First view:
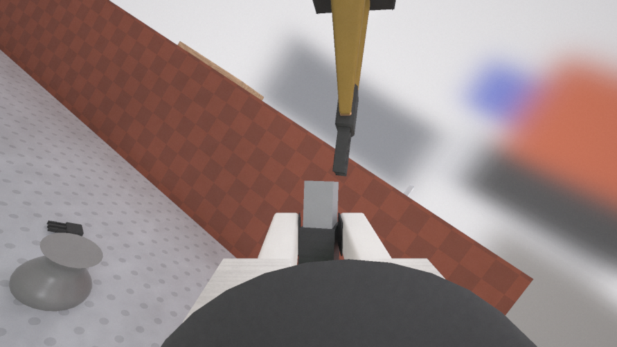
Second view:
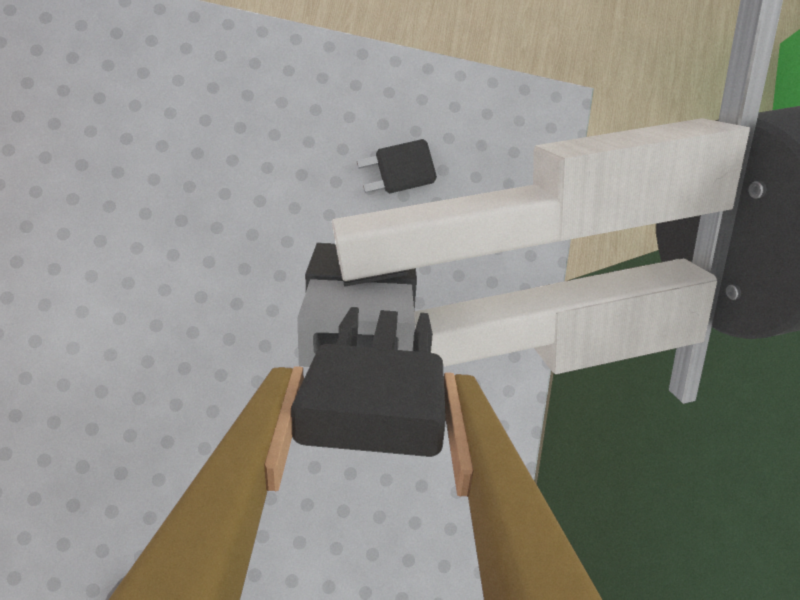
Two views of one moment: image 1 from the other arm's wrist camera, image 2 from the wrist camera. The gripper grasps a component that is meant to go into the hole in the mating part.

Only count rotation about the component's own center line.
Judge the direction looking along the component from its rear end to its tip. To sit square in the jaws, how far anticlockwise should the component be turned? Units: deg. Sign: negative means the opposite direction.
0
